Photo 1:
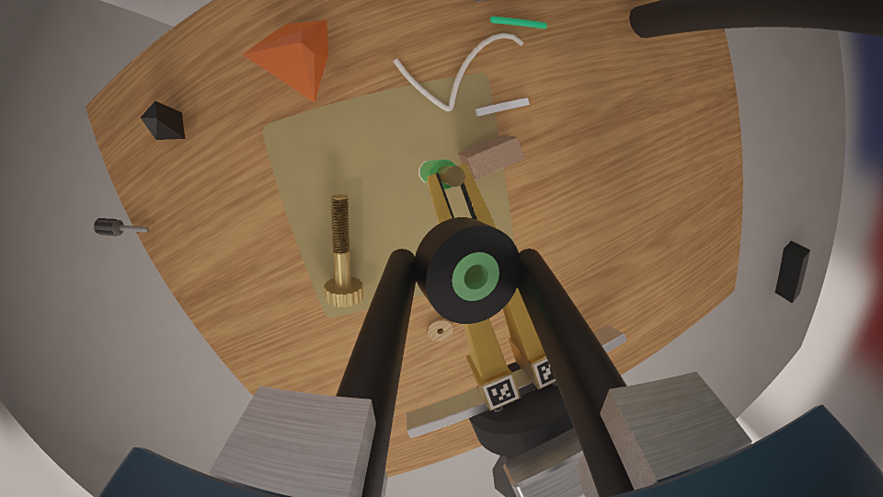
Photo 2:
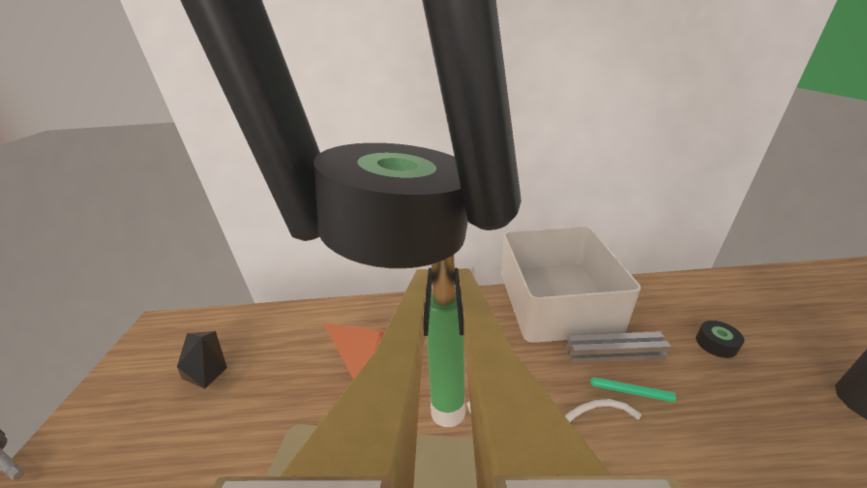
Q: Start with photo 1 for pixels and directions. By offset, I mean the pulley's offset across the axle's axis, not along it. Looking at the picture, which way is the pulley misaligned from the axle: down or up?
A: Down
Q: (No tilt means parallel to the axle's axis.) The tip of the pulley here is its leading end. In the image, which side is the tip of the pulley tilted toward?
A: Left
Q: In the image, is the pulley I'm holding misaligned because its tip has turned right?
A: No
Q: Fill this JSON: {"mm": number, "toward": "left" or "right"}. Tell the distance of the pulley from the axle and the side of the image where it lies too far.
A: {"mm": 1.3, "toward": "left"}
